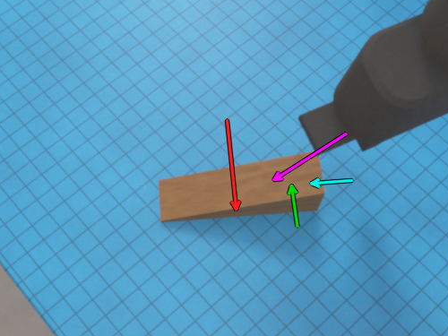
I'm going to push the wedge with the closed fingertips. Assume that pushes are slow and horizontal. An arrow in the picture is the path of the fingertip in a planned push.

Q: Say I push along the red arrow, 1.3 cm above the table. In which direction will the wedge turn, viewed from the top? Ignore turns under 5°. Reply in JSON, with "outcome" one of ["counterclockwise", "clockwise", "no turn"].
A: {"outcome": "counterclockwise"}
